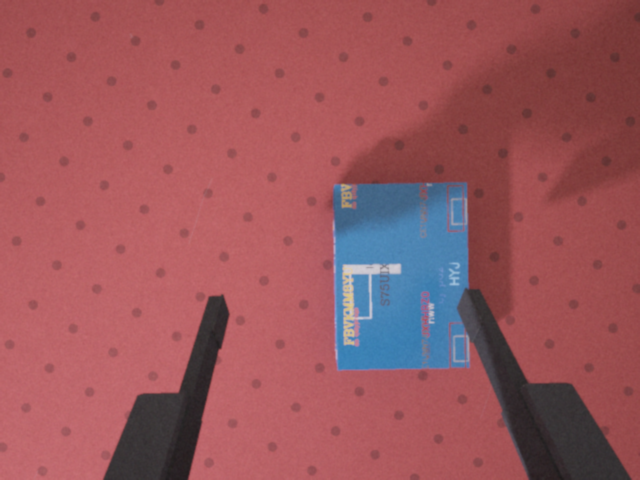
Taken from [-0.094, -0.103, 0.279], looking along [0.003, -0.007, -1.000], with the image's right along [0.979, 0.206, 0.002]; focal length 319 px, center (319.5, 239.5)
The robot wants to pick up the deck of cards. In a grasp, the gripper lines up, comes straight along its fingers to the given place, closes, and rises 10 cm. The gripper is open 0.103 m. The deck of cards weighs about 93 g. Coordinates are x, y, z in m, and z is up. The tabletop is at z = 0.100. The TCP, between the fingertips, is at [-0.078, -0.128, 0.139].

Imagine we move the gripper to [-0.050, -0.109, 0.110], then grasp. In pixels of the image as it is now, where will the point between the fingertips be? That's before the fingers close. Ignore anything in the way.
[397, 265]

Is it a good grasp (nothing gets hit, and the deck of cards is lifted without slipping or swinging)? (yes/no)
yes
